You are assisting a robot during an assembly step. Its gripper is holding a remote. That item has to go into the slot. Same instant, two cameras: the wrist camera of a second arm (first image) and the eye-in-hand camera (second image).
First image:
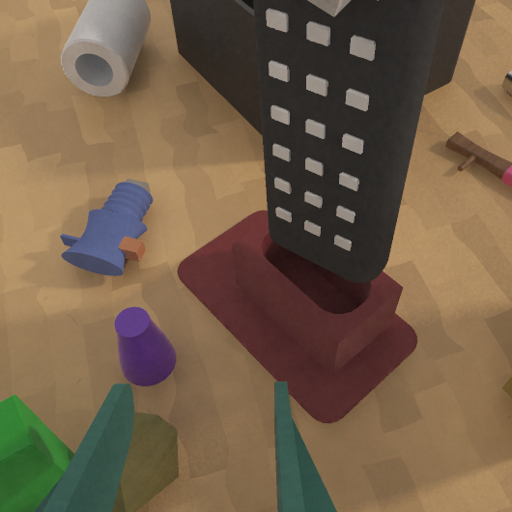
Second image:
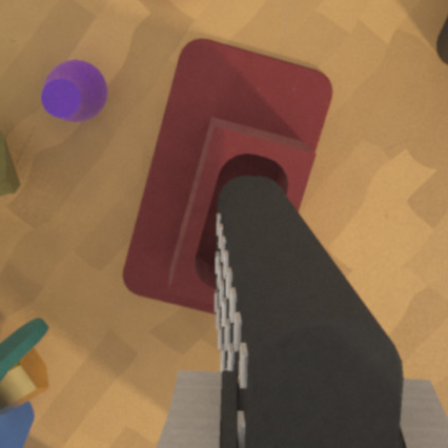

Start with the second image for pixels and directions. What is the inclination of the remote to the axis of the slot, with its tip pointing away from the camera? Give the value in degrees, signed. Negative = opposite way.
2

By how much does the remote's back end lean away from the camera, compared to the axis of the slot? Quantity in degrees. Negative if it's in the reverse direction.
-2

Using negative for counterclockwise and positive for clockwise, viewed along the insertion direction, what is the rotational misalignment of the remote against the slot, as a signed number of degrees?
-14°

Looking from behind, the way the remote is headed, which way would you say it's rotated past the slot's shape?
Counterclockwise.

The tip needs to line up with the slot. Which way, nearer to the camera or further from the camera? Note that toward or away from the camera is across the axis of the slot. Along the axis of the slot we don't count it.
nearer

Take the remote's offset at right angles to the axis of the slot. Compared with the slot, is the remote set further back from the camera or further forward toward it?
Further back
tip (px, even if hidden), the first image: (327, 243)
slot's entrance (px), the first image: (314, 265)
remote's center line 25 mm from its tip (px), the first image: (330, 188)
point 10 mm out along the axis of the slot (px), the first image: (316, 247)
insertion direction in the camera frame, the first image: [0.01, 0.59, 0.81]
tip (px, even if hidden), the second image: (249, 246)
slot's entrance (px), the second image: (241, 224)
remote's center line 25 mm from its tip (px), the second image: (258, 272)
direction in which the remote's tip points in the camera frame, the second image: [-0.04, -0.17, 0.99]
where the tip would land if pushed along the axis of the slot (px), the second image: (246, 234)
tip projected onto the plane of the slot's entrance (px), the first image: (324, 266)
